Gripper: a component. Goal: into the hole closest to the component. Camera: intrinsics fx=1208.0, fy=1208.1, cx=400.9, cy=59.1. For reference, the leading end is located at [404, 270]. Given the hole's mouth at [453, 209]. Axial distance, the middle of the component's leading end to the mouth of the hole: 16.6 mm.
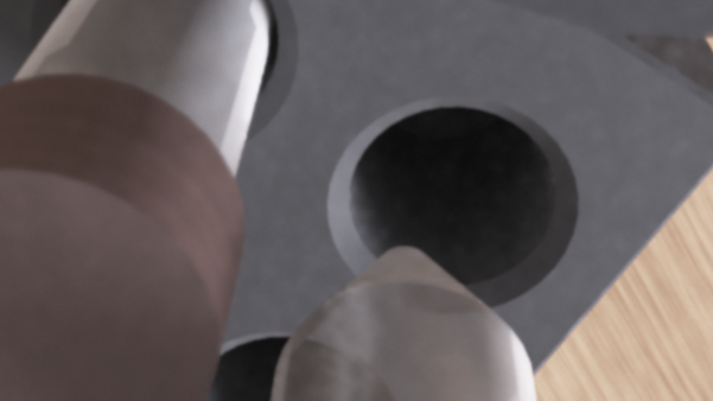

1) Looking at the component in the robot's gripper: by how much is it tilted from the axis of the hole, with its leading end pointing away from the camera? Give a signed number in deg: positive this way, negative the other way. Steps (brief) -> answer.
If it were straight, the component would be seen about 34° from end-on
It's seen about 31° from end-on
Its rear end leans 34 - 31 = 3° nearer to the camera, so its leading end points further from the camera
Final answer: 3
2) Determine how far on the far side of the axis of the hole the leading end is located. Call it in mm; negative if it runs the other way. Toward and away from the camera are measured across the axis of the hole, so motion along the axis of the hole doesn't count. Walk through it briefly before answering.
Leading end at [404, 270], hole at [453, 209]
Gap along the axis ≈ 16.6 mm
Pushed straight in, it lands at [403, 173]
Its miss has a component of 38.2 px nearer to the camera
Scale that way ≈ 9.02 px/mm
Offset = 38.2 / 9.02 = 4.2 mm
Final answer: -4.2
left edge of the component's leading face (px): [376, 271]
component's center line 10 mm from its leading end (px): [403, 340]
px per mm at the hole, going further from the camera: 8.9
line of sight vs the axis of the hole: 31°
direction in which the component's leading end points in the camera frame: [0.00, -0.37, 0.93]
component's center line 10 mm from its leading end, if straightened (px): [404, 344]
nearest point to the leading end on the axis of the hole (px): [460, 310]
